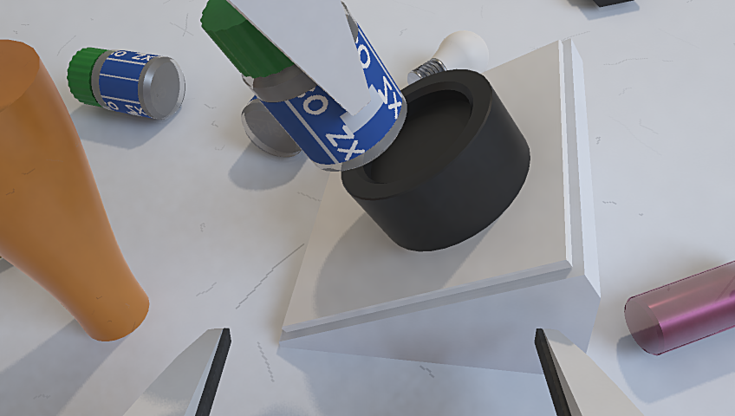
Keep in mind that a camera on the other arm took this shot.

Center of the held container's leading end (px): (360, 133)
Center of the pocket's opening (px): (411, 130)
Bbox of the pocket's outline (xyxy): [360, 85, 467, 178]
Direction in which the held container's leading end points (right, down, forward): [0.48, 0.58, 0.66]
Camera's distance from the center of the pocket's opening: 16.8 cm
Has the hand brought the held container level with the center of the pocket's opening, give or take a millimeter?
No
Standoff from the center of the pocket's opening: 0.0158 m
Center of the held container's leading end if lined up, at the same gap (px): (378, 87)
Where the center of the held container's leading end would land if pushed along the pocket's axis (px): (397, 176)
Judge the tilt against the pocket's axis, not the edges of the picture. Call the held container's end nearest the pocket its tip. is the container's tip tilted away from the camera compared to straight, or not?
yes
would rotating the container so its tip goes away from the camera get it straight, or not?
no
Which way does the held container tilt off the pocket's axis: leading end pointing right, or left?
Left
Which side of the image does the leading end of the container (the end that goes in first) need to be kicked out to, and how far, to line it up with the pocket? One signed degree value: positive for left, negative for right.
-3°
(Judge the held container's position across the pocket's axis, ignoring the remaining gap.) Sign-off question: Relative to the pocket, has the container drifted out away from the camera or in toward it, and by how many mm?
In toward the camera, 13.2 mm
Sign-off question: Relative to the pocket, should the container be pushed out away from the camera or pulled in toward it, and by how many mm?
Out away from the camera, 13.2 mm
